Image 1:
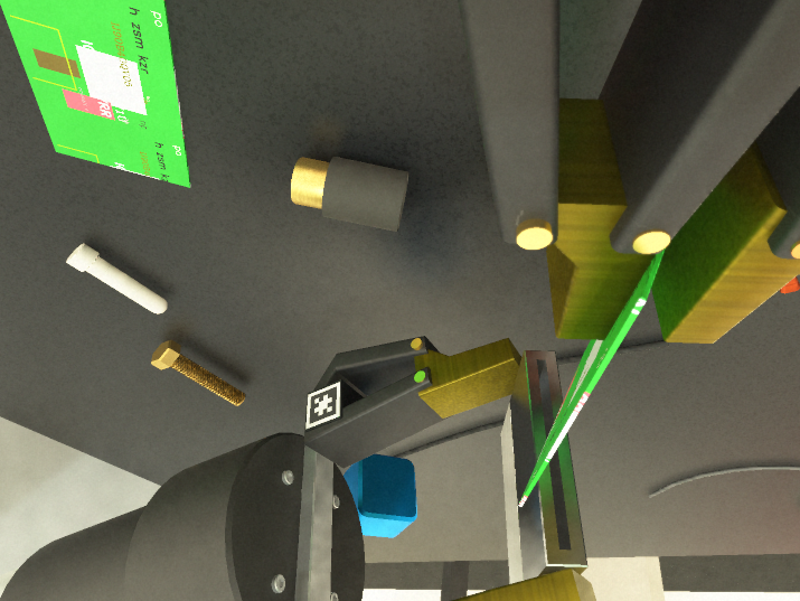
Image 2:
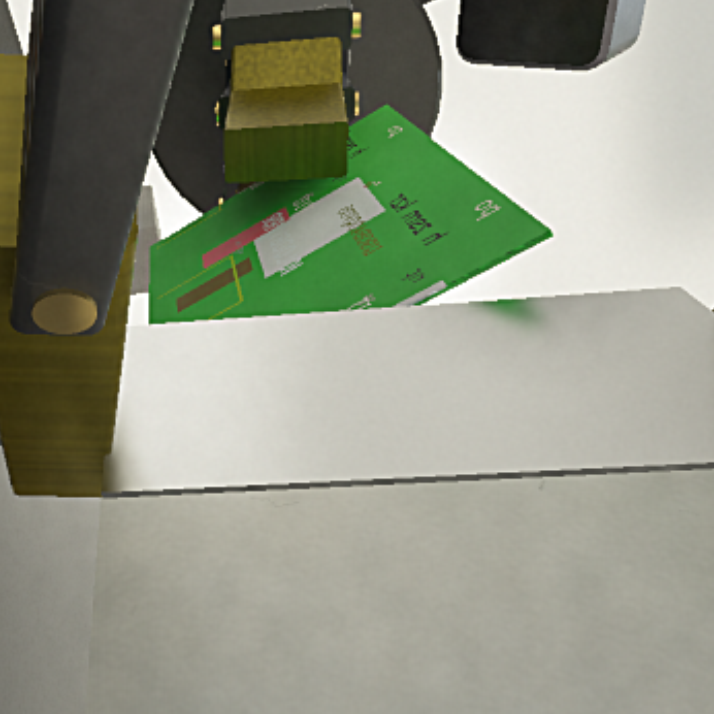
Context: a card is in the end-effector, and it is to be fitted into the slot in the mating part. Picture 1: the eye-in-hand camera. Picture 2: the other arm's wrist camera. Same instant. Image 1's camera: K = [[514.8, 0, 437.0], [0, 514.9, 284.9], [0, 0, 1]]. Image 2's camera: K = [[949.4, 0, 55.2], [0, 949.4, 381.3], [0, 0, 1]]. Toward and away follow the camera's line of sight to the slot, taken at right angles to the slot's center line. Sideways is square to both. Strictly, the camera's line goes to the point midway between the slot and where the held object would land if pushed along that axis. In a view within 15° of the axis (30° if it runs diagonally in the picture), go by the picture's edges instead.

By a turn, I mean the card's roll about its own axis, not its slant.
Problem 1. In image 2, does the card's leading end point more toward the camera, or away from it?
toward
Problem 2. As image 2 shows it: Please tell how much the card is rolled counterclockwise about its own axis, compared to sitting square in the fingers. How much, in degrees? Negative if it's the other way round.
27
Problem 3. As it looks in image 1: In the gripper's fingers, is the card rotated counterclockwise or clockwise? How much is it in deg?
clockwise, 27°
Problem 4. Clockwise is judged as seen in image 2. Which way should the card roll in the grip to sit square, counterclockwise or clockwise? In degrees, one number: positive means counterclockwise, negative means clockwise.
-27
